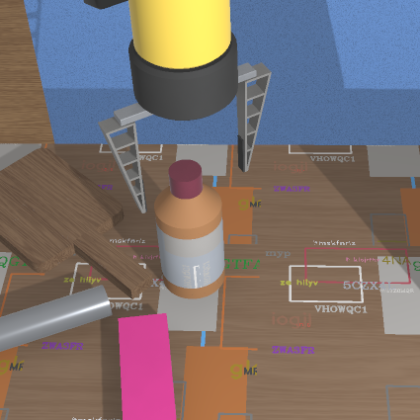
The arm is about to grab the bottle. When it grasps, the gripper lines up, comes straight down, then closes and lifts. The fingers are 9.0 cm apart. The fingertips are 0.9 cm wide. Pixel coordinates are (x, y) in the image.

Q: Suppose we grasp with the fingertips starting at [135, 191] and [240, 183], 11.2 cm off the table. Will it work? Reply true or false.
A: true
